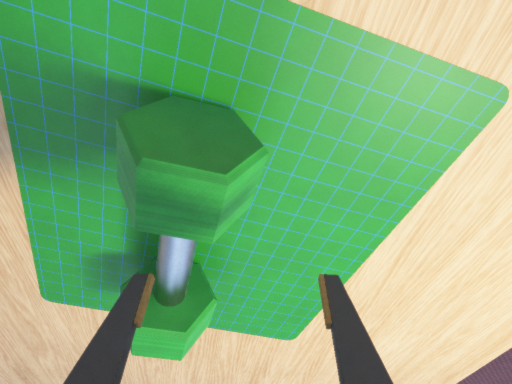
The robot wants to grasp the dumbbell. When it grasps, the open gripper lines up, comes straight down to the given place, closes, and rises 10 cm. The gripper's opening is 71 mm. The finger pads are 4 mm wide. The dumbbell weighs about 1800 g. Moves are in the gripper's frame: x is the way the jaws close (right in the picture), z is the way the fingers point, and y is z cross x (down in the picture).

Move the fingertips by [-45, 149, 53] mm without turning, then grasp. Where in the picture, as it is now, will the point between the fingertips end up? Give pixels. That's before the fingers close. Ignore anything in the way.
[194, 324]

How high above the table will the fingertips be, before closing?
33 mm

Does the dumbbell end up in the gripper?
No
